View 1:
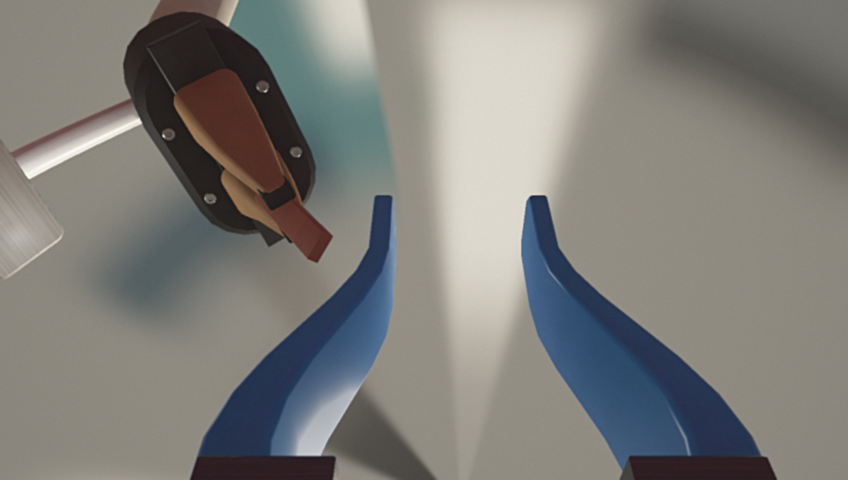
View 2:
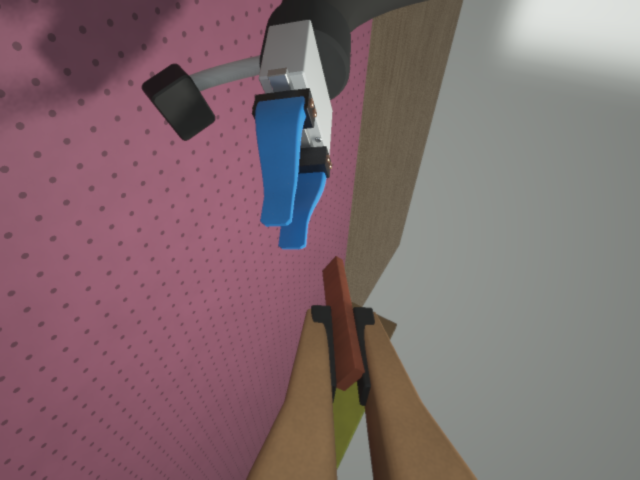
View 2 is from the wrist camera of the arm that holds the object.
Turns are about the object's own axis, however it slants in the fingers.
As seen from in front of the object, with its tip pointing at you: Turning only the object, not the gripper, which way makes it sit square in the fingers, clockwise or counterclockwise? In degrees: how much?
32° clockwise
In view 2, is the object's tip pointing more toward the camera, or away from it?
Away
